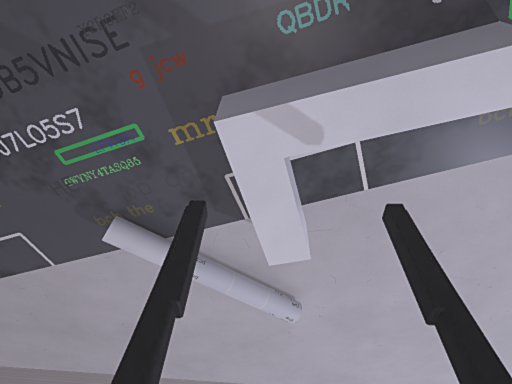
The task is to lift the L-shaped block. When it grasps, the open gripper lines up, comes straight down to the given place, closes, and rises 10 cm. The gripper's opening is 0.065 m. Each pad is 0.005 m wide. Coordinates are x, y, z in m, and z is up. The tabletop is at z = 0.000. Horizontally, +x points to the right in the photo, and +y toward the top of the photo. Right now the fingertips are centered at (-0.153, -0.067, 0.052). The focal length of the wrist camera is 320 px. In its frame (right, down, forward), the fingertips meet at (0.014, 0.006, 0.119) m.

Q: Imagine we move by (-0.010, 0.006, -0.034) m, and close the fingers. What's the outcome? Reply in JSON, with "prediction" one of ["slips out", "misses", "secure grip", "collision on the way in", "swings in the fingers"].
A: {"prediction": "secure grip"}

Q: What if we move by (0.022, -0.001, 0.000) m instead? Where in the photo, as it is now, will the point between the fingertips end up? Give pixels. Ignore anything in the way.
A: (352, 213)
